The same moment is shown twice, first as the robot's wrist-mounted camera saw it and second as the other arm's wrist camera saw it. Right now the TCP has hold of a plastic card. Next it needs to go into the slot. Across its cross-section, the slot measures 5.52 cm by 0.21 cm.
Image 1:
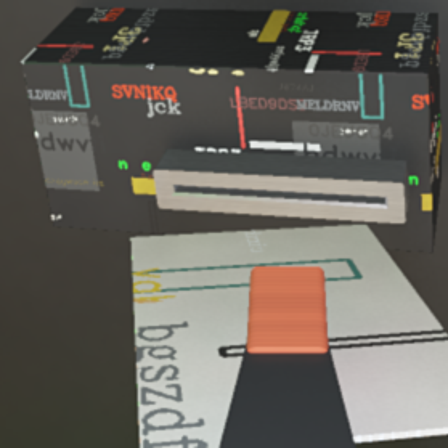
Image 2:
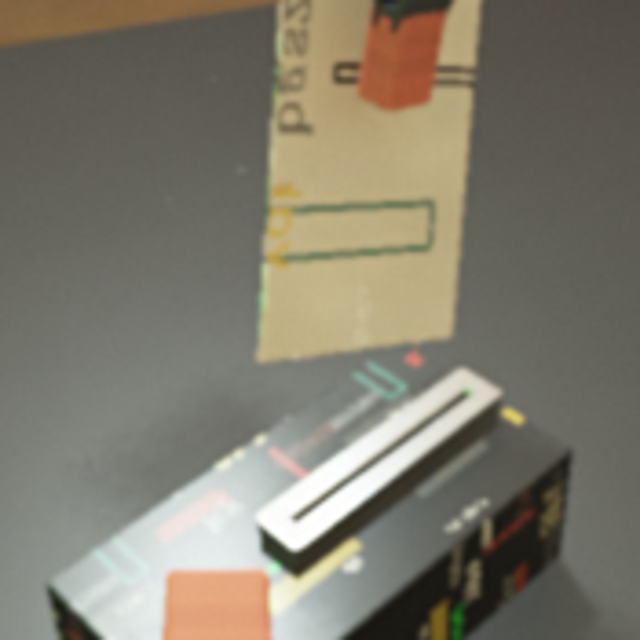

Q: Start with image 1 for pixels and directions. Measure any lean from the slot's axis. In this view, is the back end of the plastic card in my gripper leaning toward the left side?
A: No
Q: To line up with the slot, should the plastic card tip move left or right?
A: Right
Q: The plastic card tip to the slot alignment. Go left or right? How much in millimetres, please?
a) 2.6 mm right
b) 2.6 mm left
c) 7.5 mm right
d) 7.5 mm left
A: a
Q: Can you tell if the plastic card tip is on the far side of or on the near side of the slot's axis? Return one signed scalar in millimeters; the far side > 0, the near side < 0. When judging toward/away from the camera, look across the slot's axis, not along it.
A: -6.8
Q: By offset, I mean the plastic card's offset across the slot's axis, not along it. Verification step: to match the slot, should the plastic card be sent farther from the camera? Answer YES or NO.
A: YES
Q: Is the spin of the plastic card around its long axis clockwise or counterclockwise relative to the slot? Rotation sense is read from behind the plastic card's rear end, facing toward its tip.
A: Clockwise
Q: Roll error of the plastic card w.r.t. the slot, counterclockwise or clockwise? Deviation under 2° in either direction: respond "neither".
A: Clockwise
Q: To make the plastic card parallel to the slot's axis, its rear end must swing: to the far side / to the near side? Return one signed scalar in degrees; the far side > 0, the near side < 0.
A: 24
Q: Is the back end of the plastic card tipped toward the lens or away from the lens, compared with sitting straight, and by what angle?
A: Toward the lens, 24°
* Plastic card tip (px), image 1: (250, 232)
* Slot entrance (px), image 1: (276, 196)
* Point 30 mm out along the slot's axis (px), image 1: (247, 272)
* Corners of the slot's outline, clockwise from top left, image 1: (173, 186), (383, 198), (384, 206), (174, 193)
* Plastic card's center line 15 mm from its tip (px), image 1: (260, 256)
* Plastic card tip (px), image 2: (360, 348)
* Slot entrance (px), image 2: (384, 452)
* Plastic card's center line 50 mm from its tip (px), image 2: (377, 110)
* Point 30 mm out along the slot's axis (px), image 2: (385, 347)
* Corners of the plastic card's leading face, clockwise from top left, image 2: (263, 361), (444, 336), (446, 337), (266, 362)
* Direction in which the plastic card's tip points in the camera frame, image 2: [-0.06, 0.99, 0.15]
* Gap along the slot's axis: 25.0 mm
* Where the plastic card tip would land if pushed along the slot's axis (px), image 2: (360, 434)
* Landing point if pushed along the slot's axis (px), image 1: (274, 171)
